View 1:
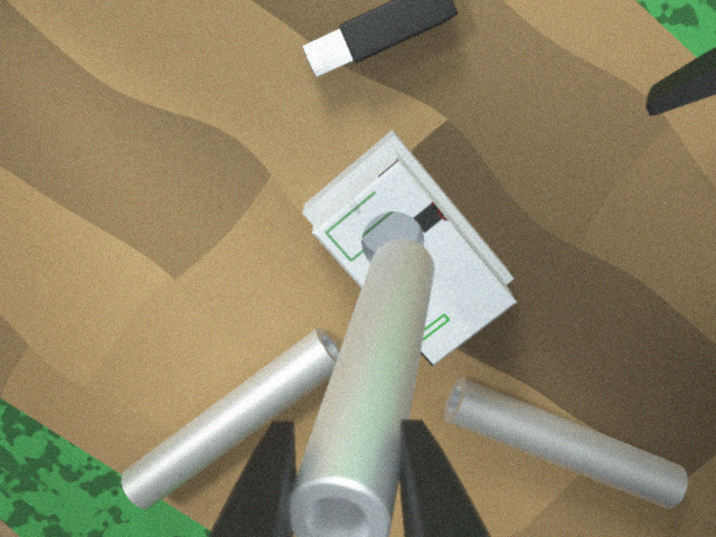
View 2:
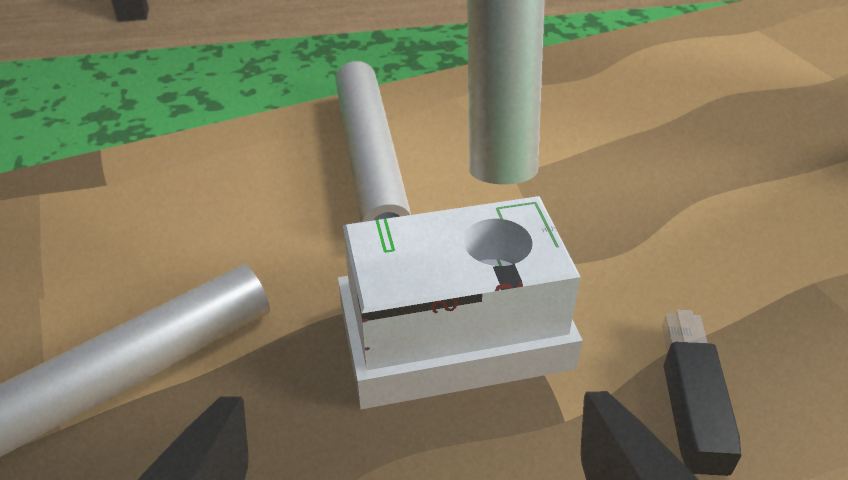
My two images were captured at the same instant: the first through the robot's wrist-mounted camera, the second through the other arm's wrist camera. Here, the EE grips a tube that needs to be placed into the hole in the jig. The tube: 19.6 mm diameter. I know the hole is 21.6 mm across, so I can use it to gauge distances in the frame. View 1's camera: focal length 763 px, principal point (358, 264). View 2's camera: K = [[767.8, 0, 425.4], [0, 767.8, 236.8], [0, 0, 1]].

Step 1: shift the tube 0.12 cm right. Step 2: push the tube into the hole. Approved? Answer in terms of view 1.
Not yet. That move goes the wrong way. Swing the tube's rear end 12° right and 5° toward the camera, pivoting on its leading end. Move the tube 0.12 cm left. Then push it straight in.
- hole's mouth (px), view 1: (392, 242)
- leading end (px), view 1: (402, 267)
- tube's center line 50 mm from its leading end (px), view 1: (380, 355)
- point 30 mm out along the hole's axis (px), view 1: (399, 269)
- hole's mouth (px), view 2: (497, 241)
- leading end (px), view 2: (503, 169)
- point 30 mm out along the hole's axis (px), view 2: (504, 165)
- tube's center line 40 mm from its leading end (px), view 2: (505, 28)
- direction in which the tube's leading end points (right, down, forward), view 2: [0.04, 0.87, 0.50]
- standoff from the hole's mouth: 2.94 cm
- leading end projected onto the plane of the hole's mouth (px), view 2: (497, 244)
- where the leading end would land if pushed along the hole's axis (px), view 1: (396, 241)
